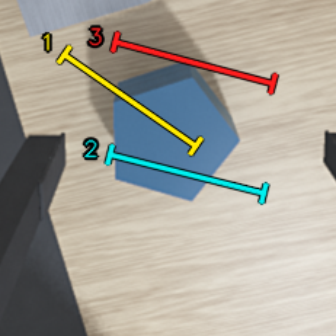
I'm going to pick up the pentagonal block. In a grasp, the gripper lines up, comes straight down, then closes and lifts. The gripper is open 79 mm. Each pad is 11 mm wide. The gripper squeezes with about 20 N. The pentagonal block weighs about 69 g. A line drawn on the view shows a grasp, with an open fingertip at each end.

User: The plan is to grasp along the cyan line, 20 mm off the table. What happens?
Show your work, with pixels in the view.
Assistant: Open fingertips: [110, 154] and [263, 193]
Way in: clear.
The fingers overlap it by 10 mm from their tips.
Width at the pads: 44 mm
Once gripped, the pads press on it about 20° from head-on.
Weight: about 69 g
Center of mass: [170, 128], 19 mm horizontally from the middle of where it's gripped
The pads can hold that.
Answer: It's held firmly, and lifts cleanly.
